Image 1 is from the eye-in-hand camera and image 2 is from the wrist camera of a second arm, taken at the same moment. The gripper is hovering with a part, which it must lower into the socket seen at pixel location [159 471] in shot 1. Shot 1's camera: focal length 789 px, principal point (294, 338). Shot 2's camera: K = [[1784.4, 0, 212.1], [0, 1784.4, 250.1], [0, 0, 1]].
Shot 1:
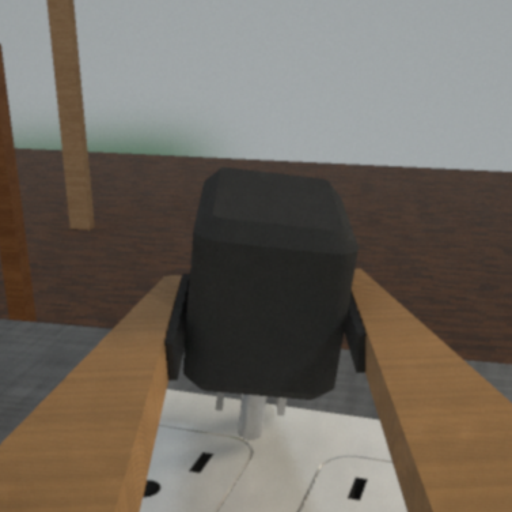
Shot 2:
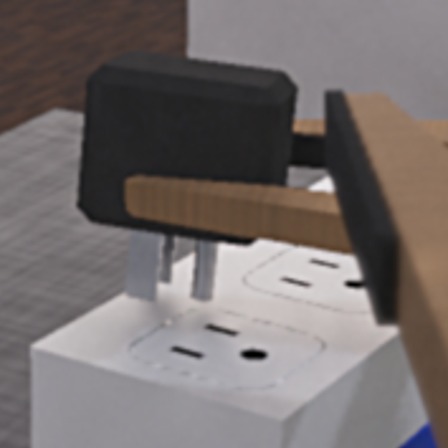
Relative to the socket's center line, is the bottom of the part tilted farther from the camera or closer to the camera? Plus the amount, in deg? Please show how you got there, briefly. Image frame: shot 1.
If it were straight, the part would be seen about 61° from end-on
It's seen about 58° from end-on
Its upper end leans 61 - 58 = 3° closer to the camera, so its bottom points farther from the camera
Answer: farther, 3 degrees

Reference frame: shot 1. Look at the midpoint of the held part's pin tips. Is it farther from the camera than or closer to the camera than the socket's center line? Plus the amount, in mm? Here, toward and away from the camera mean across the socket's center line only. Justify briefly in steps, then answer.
Shot 1: bottom at (249, 419), socket at (159, 471)
Shot 2: bottom at (173, 294), socket at (227, 347)
Let g be the gap along the axis, d the offset away from shot 1's camera, and s the offset to the right in shot 1
s ≈ 17.8 mm
In shot 1 it looks 8.7 mm out along the axis: 0.84 g + 0.53 d - 0.04 s = 8.7
In shot 2 it looks -11.3 mm across the axis (right is positive): -0.99 d + 0.13 s = -11.3
Solving: g = 2.5 mm, d = 13.8 mm
Answer: farther, 13.8 mm

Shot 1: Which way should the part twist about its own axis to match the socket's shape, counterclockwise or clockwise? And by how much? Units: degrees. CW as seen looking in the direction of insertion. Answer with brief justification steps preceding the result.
Across its bottom, its midline runs from (214, 416) to (284, 422)
Matched to the socket, that would run from (217, 410) to (282, 428)
So it's rolled about 19° counterclockwise
Answer: clockwise, 19 degrees

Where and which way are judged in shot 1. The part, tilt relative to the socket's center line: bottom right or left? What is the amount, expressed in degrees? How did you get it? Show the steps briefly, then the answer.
Bottom at (249, 419)
30 mm back along its center line: (266, 282)
If it were straight, that would be at (247, 278)
The difference has a component of 17.7 px right
At about 5.33 px/mm, that's 17.7 / 5.33 = 3.3 mm
Its upper end leans asin(3.3 / 30) = 6° that way, so its bottom points left
Answer: left, 6 degrees
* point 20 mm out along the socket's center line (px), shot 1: (152, 374)
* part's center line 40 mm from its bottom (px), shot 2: (192, 100)
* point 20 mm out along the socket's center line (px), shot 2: (230, 250)
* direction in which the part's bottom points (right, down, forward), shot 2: [-0.10, 0.96, 0.27]
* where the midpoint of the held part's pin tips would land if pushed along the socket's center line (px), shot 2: (173, 305)
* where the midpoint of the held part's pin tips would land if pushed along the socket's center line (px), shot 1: (249, 429)
